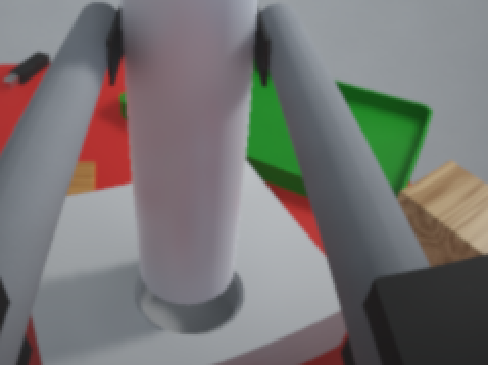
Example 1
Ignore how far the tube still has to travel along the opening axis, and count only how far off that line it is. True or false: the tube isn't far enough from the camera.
False
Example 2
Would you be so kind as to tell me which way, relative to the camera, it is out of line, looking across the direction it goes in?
Away from the camera
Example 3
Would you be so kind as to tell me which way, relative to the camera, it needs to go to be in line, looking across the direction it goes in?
Toward the camera
